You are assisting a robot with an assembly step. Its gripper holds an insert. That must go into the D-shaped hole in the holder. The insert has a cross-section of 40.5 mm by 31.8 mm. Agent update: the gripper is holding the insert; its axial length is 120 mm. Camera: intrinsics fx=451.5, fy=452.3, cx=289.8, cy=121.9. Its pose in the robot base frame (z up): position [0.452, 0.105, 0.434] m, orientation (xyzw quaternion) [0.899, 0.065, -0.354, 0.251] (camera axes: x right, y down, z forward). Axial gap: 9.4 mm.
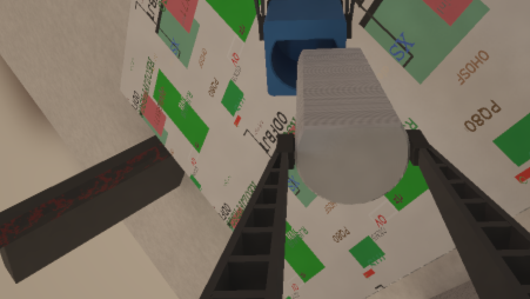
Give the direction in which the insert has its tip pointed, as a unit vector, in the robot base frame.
[-0.65, -0.14, -0.75]

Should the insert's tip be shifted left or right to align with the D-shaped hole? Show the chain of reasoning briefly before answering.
Tip at (331, 67), D-shaped hole at (305, 59)
Gap along the axis ≈ 9.4 mm
Pushed straight in, it lands at (330, 61)
Its miss has a component of 24.9 px right
Scale that way ≈ 1.64 px/mm
Offset = 24.9 / 1.64 = 15.2 mm
Answer: Left

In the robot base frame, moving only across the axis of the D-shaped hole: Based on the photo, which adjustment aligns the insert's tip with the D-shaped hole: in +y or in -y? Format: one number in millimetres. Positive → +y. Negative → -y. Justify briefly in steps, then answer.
Move right ≈ -15.2 mm, along [0.76, 0.04, -0.65]
Move away from the camera ≈ -2.5 mm, along [0.03, -1.00, -0.02]
y: -15.2 × 0.04 + -2.5 × -1.0 = 1.9 mm
Answer: 1.9

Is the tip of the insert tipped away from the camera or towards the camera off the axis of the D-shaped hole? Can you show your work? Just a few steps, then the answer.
Tip at (331, 67)
50 mm back along its center line: (337, 93)
If it were straight, that would be at (336, 107)
The difference has a component of 12.7 px towards the camera
At about 1.8 px/mm, that's 12.7 / 1.8 = 7.1 mm
Its tail end leans asin(7.1 / 50) = 8° that way, so its tip points away from the camera
Answer: Away

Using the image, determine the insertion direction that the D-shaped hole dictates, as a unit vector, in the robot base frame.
[-0.65, 0.00, -0.76]

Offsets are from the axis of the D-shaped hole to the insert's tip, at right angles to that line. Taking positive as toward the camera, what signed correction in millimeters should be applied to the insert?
+2.5 mm

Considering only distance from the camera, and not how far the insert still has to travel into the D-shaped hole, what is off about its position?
It is too far from the camera

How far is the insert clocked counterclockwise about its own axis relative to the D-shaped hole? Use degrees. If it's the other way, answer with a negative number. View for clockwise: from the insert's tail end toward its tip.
1

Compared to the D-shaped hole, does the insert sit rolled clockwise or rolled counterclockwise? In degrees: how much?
1 degree counterclockwise

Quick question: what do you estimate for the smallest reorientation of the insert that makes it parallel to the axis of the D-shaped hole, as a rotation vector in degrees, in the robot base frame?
[6, -1, -5]

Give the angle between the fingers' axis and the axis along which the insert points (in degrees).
0

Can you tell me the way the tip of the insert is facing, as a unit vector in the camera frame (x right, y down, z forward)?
[0.02, -0.37, 0.93]

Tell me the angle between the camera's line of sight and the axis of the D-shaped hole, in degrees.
22

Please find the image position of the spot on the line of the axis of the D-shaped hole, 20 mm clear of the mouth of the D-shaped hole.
(305, 72)

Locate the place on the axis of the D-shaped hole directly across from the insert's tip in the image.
(305, 65)
